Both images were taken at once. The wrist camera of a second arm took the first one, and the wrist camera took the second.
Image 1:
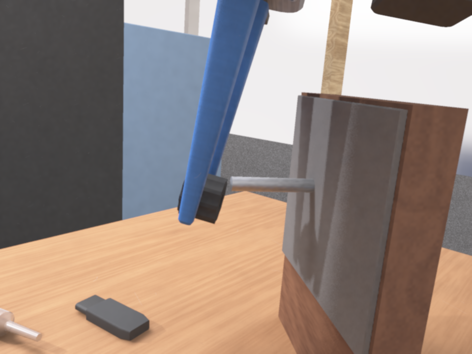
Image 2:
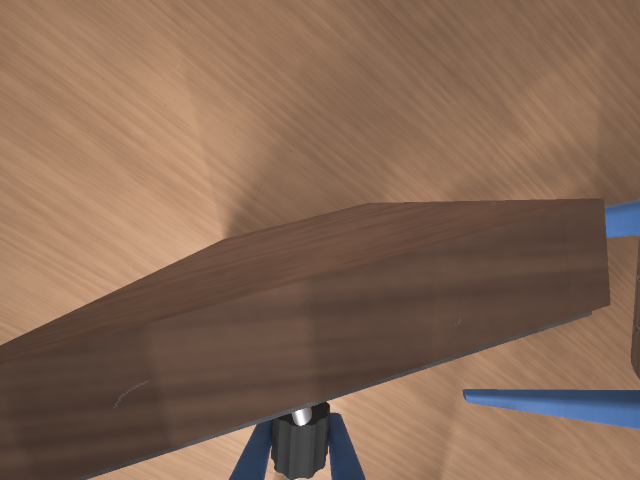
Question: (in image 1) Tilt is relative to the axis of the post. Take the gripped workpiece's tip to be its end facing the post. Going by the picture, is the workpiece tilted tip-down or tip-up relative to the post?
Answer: tip-down
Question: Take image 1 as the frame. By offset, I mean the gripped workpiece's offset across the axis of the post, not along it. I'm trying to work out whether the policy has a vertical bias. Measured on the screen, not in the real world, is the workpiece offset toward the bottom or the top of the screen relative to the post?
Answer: Bottom
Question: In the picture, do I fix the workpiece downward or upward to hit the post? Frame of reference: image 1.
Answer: Fix it upward in the picture.
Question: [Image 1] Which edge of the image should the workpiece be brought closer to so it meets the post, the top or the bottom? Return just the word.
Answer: top
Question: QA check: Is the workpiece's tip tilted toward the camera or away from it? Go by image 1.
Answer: The tip is tilted 14.7° toward the camera.
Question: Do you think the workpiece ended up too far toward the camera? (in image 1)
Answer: No
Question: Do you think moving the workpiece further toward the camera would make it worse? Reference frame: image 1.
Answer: No
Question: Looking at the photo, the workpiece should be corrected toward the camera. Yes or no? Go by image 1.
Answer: Yes
